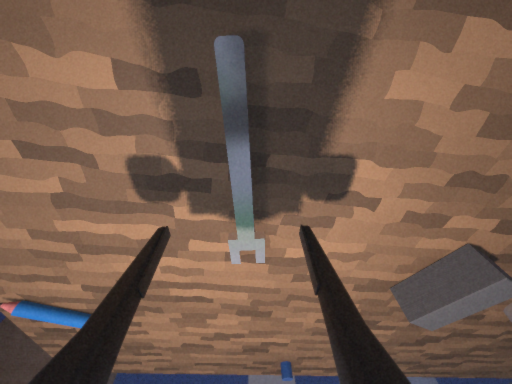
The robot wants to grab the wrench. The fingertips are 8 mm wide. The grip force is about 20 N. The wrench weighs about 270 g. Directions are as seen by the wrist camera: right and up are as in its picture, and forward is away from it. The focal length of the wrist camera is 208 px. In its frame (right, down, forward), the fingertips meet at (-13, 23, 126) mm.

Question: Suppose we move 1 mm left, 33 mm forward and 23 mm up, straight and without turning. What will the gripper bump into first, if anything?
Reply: Nothing
